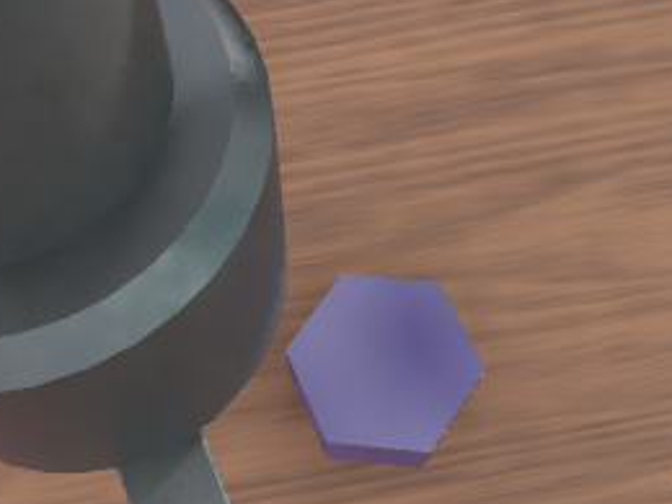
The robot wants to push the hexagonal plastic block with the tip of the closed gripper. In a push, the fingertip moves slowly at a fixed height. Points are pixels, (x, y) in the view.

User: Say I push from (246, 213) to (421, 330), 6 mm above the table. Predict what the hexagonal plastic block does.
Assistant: It slides, and turns clockwise by about 40° (seen from above).
